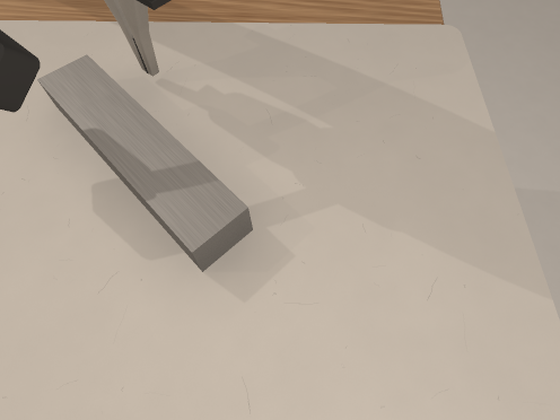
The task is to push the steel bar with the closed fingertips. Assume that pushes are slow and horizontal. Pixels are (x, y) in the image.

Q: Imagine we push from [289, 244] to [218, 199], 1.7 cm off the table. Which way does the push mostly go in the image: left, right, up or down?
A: left

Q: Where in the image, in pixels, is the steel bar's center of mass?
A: [137, 149]

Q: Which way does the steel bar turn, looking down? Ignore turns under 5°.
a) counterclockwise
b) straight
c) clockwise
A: b
